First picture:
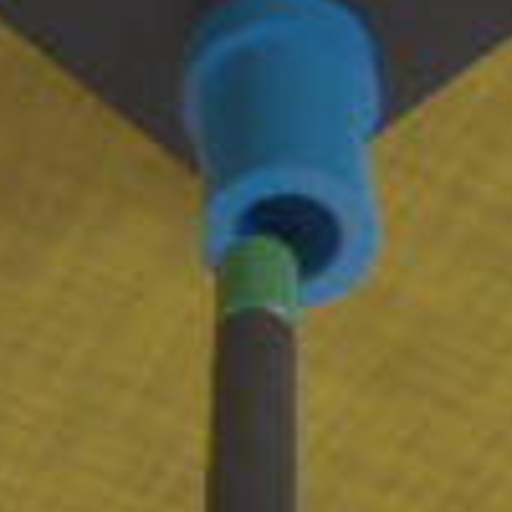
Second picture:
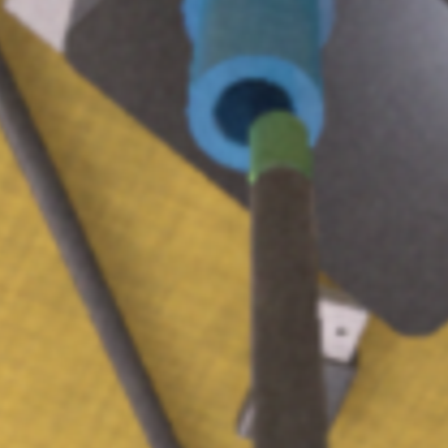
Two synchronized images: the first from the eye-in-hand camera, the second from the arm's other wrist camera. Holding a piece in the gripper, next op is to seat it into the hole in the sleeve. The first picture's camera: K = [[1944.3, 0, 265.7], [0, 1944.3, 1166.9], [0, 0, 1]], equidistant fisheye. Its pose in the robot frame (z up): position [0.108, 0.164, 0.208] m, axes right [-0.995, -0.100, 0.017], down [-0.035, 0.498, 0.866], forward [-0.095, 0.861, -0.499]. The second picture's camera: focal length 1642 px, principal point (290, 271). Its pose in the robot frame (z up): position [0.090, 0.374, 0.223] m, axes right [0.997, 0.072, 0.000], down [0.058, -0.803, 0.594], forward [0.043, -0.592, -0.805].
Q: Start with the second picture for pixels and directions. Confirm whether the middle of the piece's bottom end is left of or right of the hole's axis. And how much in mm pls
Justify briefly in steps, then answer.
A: Leading end at (279, 133), hole at (255, 114)
Gap along the axis ≈ 4.5 mm
Pushed straight in, it lands at (279, 115)
Its miss has a component of 24.0 px right
Scale that way ≈ 7.94 px/mm
Offset = 24.0 / 7.94 = 3.0 mm
=> right, 3.0 mm

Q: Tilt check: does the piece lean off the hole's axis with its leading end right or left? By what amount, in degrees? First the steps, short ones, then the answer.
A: Leading end at (279, 133)
50 mm back along its center line: (289, 400)
If it were straight, that would be at (276, 398)
The difference has a component of 12.3 px right
At about 10.06 px/mm, that's 12.3 / 10.06 = 1.2 mm
Its back end leans asin(1.2 / 50) = 1° that way, so its leading end points left
=> left, 1 degree
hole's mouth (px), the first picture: (286, 239)
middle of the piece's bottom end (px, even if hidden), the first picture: (255, 263)
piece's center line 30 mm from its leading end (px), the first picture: (252, 455)
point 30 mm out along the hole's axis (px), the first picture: (295, 426)
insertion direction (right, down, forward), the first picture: [-0.02, -0.87, 0.50]
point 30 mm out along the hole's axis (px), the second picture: (251, 253)
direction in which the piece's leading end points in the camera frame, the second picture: [-0.02, -0.60, 0.80]
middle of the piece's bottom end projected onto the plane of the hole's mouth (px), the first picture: (255, 238)
